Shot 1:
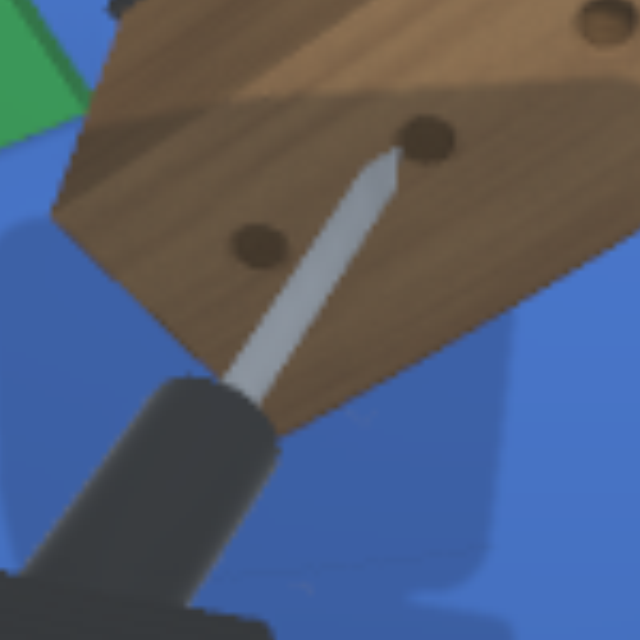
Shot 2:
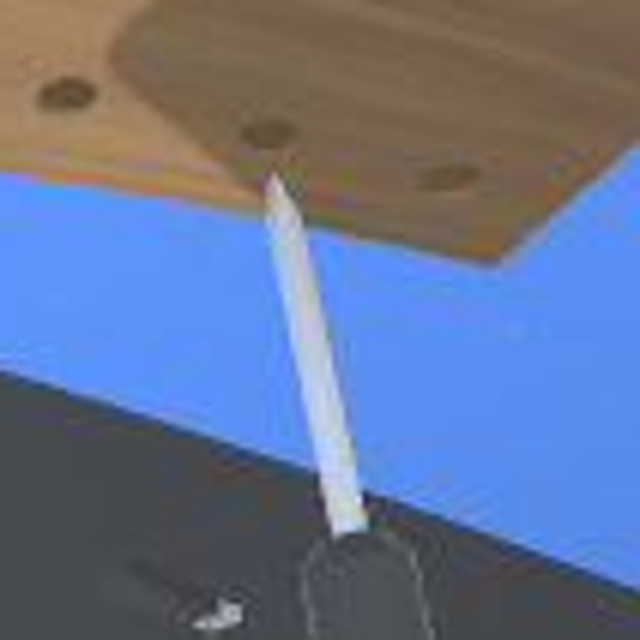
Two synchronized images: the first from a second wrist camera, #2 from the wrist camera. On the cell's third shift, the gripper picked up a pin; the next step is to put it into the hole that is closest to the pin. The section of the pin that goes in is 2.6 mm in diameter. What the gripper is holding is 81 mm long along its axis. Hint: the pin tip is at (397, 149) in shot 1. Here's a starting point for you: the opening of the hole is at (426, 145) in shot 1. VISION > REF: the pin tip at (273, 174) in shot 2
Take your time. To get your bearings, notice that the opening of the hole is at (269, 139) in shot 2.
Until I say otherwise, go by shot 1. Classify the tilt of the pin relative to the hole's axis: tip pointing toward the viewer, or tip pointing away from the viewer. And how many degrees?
toward, 2°

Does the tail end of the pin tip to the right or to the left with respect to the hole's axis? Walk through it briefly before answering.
Tip at (397, 149)
30 mm back along its center line: (214, 430)
If it were straight, that would be at (364, 446)
The difference has a component of 152.5 px to the left
At about 17.96 px/mm, that's 152.5 / 17.96 = 8.5 mm
Its tail end leans asin(8.5 / 30) = 16° that way, so its tip points to the right
Final answer: left

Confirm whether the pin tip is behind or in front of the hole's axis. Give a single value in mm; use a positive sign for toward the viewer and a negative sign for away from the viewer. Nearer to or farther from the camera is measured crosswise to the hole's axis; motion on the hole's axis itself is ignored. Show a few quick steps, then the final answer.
Shot 1: tip at (397, 149), hole at (426, 145)
Shot 2: tip at (273, 174), hole at (269, 139)
Let g be the gap along the axis, d the offset away from shot 1's camera, and s the offset to the right in shot 1
s ≈ -2.0 mm
In shot 1 it looks 0.4 mm out along the axis: 0.55 g + 0.83 d + 0.01 s = 0.4
In shot 2 it looks 2.7 mm out along the axis: 0.8 g - 0.2 d - 0.56 s = 2.7
Solving: g = 1.8 mm, d = -0.7 mm
Final answer: 0.7
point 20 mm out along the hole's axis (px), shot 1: (411, 327)
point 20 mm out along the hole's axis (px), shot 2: (287, 370)
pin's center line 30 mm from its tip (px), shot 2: (356, 559)
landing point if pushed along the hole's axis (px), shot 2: (272, 156)
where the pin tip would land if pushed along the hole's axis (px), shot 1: (398, 135)
